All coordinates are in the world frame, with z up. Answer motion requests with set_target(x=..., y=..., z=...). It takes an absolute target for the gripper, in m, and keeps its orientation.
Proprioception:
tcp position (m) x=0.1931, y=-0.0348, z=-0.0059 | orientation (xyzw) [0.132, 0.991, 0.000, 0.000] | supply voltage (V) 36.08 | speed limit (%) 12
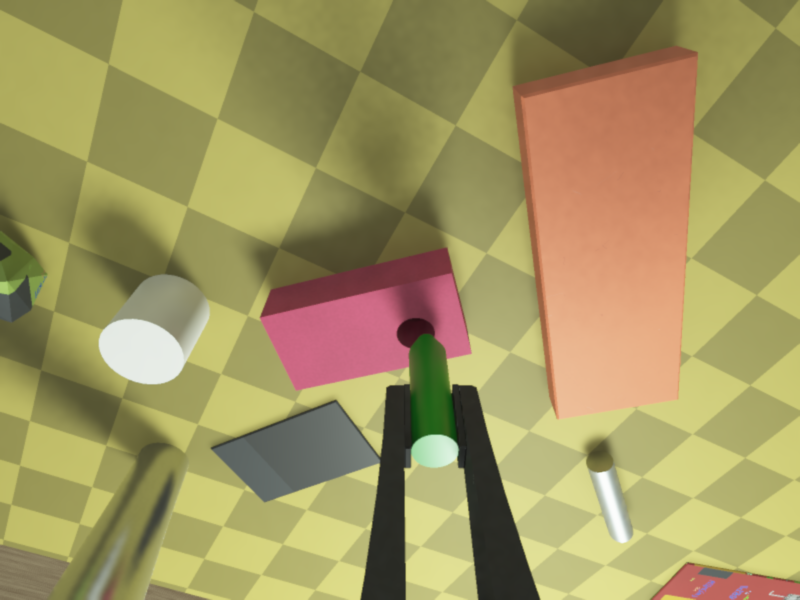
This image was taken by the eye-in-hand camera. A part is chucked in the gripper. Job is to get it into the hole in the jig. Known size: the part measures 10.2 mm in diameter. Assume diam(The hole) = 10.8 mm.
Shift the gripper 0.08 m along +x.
set_target(x=0.2731, y=-0.0348, z=-0.0059)
